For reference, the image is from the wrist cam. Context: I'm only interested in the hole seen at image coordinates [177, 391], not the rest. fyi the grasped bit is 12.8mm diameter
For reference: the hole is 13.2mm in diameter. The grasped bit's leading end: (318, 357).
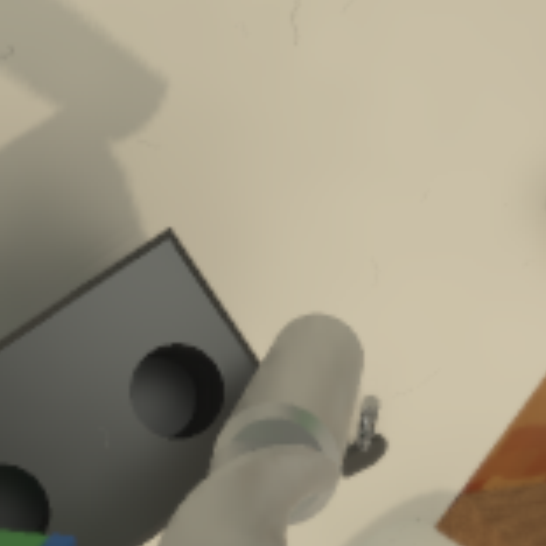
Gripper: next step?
Swing the grasped bit's back end 16° right and 14° toward the top of the picture, pivoting on its leading end. Move the grasped bit 18.9 mm left and 4.6 mm toward the bottom of the picture. Then push it straight in.
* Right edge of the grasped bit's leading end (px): (355, 360)
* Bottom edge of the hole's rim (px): (177, 439)
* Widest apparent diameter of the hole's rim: 96 px
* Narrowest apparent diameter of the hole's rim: 94 px
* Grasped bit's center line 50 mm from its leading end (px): (281, 451)
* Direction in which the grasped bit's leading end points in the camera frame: [0.03, -0.23, 0.97]
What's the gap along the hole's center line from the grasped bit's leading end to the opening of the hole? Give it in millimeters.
Can't tell exactly when looking along the axis: roughly 0 to 20 mm. A look from the side would settle it.
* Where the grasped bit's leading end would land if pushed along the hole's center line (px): (311, 359)
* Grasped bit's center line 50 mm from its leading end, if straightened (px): (420, 329)
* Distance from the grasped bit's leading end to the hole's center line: 19.4 mm
